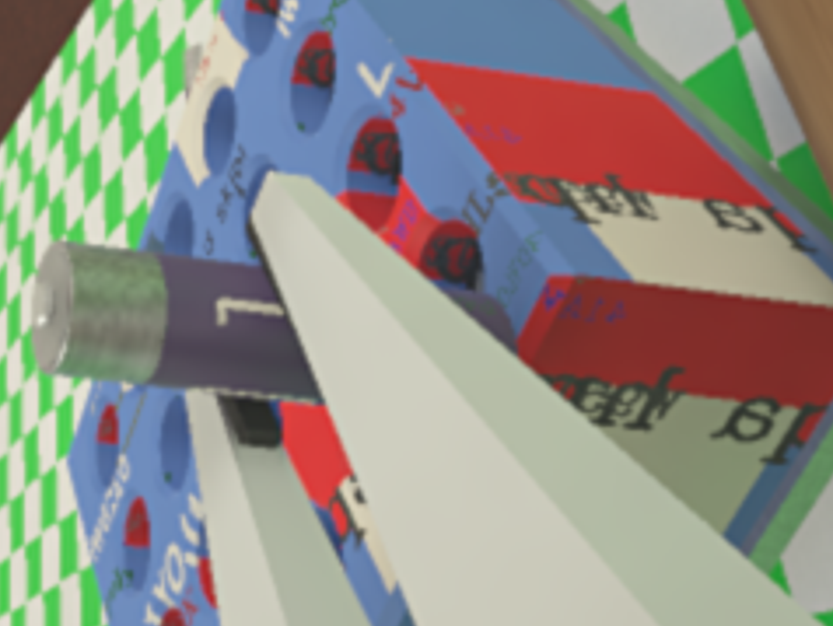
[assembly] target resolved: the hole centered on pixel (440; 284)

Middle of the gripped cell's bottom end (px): (482, 357)
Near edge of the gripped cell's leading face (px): (520, 363)
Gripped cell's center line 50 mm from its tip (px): (48, 306)
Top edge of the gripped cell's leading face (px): (484, 292)
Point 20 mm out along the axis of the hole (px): (285, 264)
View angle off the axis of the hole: 60°
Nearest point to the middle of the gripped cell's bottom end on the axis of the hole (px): (413, 280)
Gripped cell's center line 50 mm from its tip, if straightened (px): (48, 306)
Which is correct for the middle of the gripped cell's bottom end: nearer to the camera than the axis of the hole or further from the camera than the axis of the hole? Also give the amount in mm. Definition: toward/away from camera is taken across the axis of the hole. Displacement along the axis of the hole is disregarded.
Nearer, 15.0 mm
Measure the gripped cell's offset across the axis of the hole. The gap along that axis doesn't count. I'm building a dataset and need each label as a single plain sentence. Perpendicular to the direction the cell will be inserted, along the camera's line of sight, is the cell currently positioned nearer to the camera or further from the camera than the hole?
It is positioned nearer to the camera.
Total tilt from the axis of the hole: 0°
